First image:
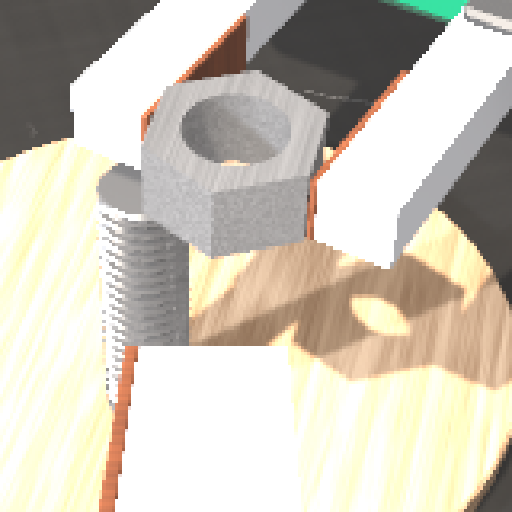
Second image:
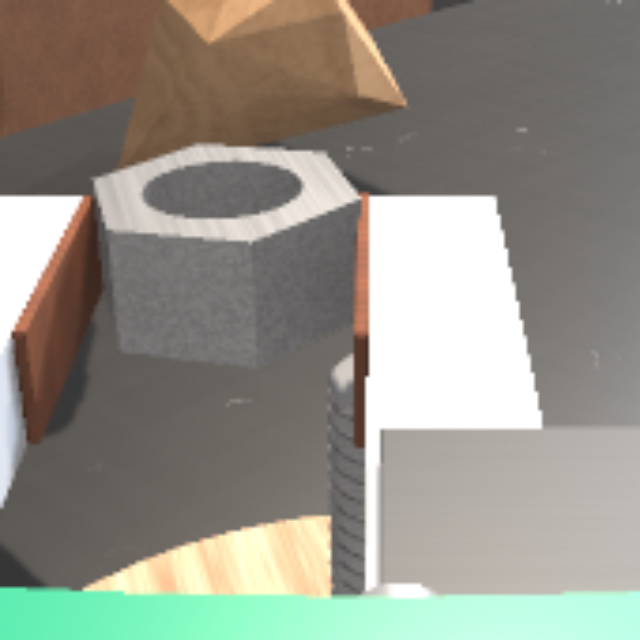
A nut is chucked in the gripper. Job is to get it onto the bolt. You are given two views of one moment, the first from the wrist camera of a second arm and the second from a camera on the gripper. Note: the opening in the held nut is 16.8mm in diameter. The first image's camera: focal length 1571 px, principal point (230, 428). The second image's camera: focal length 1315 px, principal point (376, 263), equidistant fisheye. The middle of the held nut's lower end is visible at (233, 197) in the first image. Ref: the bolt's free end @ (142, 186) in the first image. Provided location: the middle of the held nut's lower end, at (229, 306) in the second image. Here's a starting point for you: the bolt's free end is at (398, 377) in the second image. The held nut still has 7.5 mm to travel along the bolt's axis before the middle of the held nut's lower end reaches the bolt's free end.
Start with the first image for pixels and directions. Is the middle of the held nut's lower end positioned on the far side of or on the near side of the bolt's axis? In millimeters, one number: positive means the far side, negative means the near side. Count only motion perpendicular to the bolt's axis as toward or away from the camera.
-11.1
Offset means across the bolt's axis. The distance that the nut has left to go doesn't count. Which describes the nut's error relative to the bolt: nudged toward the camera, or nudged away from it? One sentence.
It's nudged toward the camera.
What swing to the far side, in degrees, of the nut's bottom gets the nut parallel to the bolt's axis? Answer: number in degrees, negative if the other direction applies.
-1
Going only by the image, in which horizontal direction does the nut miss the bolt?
Rightward
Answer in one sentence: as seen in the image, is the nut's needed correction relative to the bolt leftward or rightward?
Its needed correction is leftward.
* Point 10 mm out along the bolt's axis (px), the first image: (141, 138)
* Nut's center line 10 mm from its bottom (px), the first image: (235, 147)
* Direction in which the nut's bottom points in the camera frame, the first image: [-0.03, 0.64, 0.77]
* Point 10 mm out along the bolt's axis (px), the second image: (399, 294)
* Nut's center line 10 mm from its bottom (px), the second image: (224, 220)
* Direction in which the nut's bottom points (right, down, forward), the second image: [0.01, 0.91, 0.41]
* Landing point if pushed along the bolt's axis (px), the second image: (233, 367)
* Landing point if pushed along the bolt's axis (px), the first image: (232, 232)
